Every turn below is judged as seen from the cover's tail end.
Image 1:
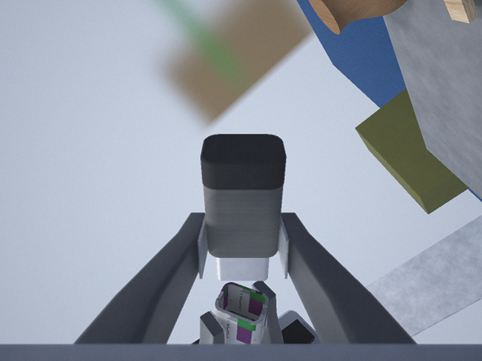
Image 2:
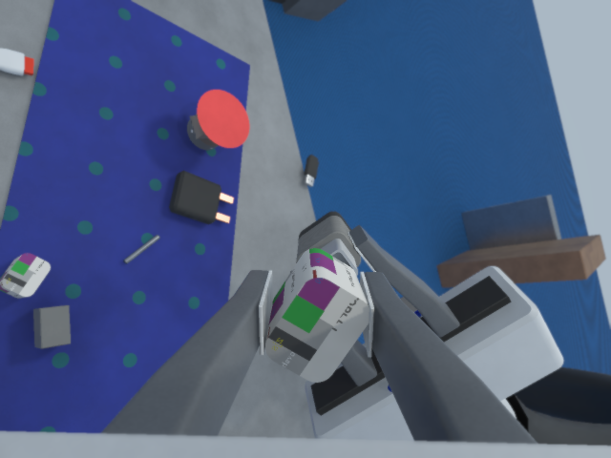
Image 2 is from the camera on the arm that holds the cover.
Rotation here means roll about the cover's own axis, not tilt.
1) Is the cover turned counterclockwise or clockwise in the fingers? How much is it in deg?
clockwise, 32°
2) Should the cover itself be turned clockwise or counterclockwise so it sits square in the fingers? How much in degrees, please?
counterclockwise, 32°
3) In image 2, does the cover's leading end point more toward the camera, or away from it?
away
